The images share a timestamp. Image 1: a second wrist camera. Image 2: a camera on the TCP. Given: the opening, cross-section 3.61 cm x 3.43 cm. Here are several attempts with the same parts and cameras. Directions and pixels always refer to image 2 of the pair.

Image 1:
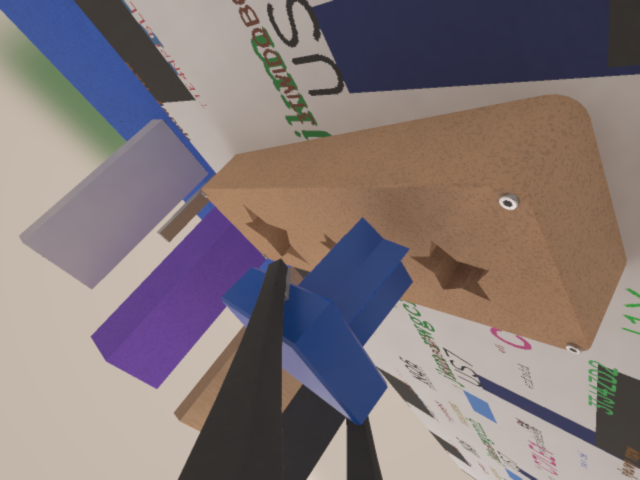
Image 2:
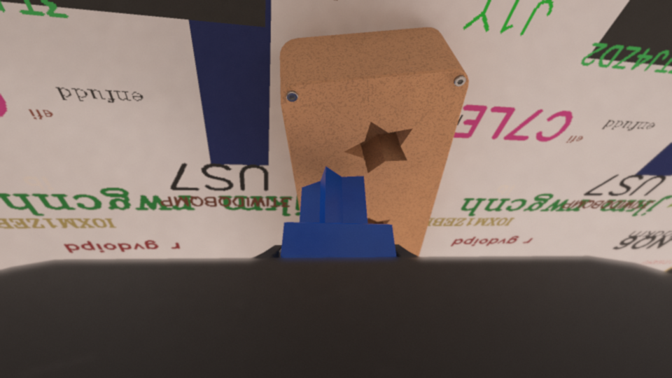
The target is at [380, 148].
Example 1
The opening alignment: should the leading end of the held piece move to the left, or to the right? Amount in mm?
26.9 mm right

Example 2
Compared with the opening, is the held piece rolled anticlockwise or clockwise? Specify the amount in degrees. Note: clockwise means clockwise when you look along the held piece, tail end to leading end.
5 degrees clockwise

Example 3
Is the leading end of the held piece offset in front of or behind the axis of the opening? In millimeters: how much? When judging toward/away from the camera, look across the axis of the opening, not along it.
8.4 mm behind

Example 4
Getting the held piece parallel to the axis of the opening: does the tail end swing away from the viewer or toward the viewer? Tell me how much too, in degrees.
1 degree away

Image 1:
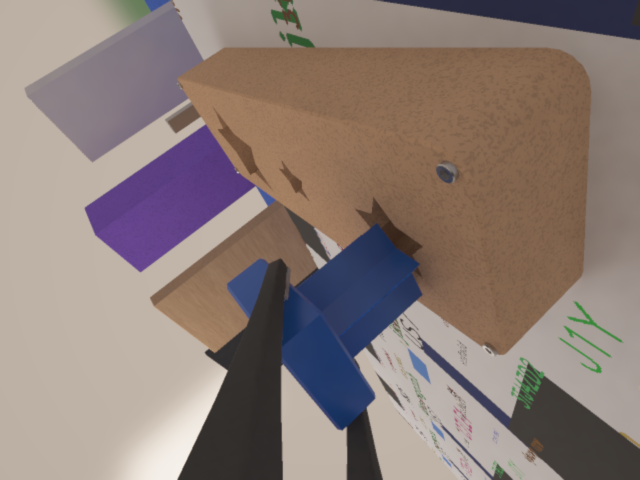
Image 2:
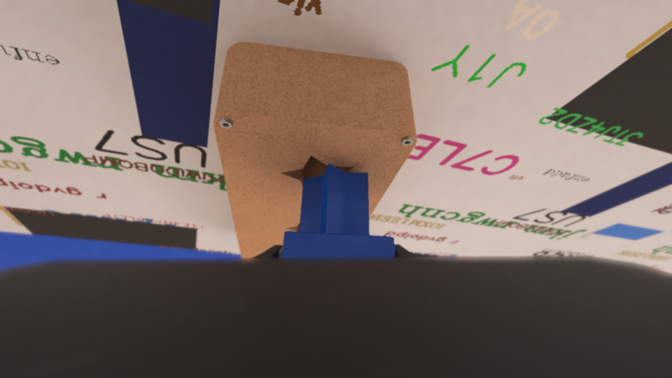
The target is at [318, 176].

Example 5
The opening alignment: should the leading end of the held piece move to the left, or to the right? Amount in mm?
9.2 mm left

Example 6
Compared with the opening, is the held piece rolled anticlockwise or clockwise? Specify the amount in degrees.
6 degrees anticlockwise

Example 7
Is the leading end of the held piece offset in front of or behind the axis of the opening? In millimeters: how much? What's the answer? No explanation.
1.7 mm behind

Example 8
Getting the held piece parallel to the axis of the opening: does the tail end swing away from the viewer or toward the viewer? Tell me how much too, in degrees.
2 degrees away

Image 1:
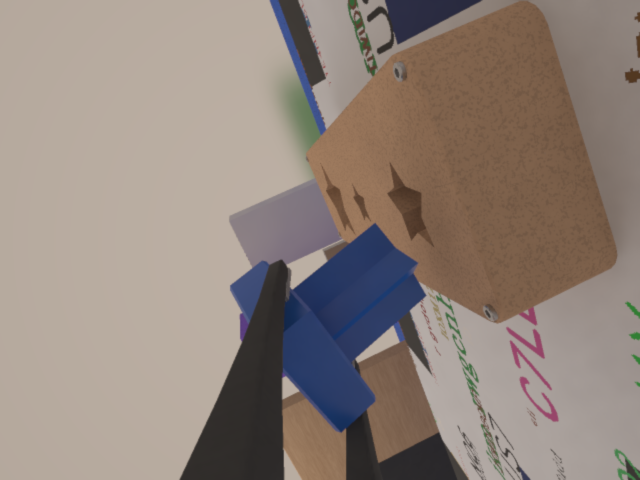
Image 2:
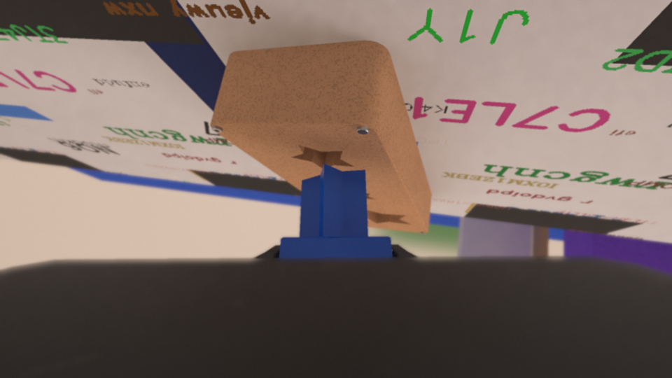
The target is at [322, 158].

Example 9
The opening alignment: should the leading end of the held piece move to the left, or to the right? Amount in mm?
9.1 mm left

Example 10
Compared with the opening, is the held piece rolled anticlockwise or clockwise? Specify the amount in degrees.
17 degrees clockwise

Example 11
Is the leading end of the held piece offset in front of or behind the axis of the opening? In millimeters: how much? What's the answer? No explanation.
13.0 mm in front

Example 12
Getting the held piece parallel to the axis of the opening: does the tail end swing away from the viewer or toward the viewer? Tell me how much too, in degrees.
12 degrees away

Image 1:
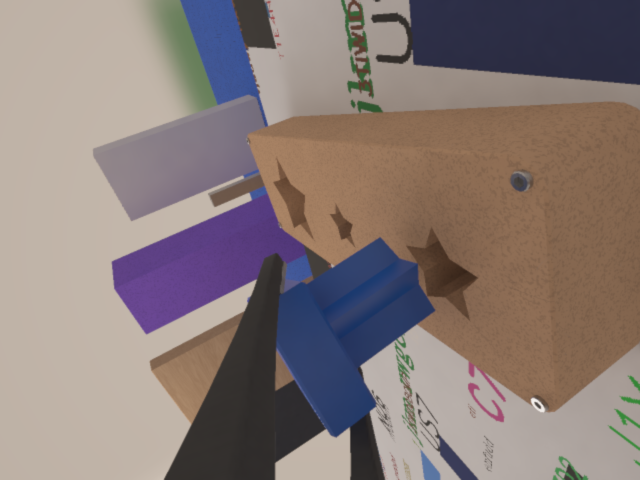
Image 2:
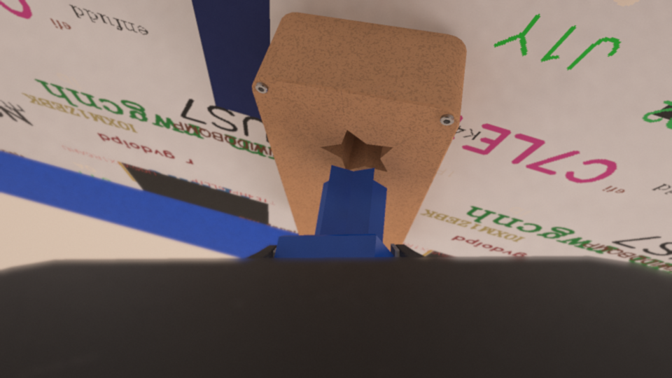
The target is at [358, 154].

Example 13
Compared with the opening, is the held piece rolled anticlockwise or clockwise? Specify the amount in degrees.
23 degrees anticlockwise

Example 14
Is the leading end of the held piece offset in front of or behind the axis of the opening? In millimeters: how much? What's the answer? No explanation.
9.7 mm behind

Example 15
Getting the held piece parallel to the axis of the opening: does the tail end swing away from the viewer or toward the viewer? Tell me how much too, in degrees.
0 degrees

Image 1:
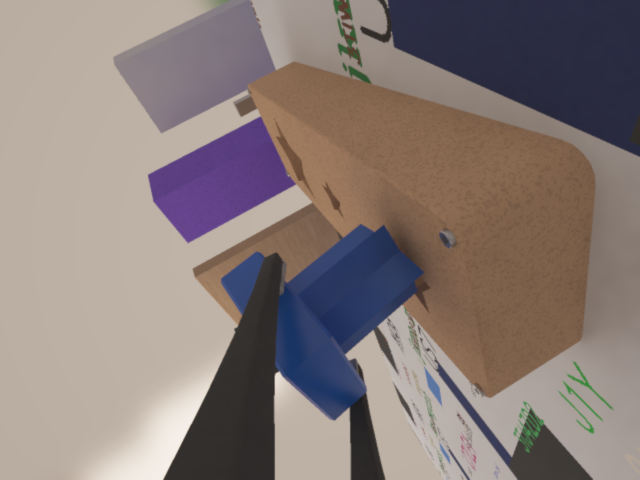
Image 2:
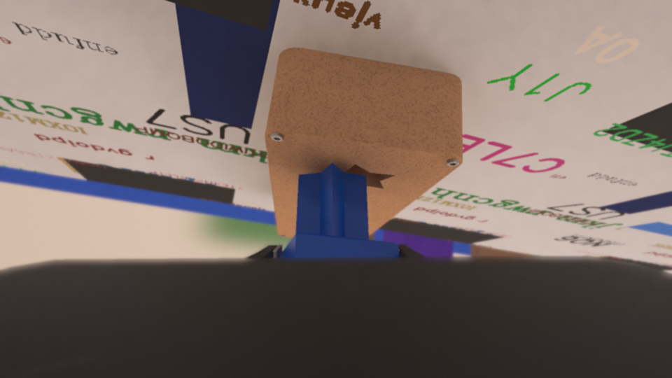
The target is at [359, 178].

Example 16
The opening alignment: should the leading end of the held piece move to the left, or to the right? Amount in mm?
13.6 mm right

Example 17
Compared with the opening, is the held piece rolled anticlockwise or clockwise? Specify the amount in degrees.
11 degrees clockwise

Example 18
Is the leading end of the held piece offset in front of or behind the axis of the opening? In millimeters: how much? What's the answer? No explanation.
5.0 mm in front

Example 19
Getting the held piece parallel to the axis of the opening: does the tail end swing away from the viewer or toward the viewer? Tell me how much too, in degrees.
8 degrees away

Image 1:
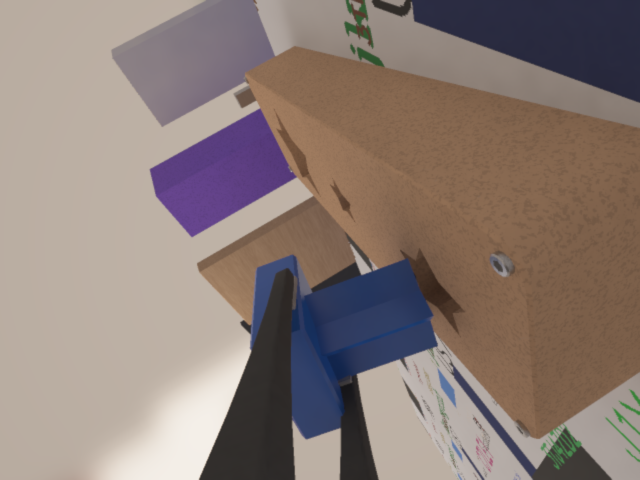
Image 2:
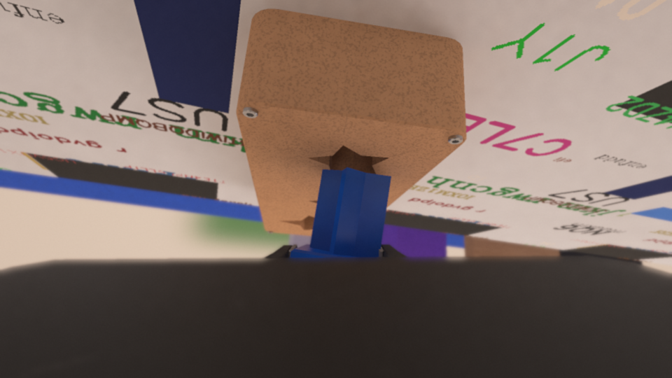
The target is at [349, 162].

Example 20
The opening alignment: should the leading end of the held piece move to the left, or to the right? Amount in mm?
4.7 mm left

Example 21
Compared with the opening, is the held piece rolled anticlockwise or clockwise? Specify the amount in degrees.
10 degrees anticlockwise

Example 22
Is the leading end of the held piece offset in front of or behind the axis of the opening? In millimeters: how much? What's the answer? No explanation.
4.4 mm behind

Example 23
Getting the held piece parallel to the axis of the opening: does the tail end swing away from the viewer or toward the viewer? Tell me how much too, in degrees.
11 degrees toward
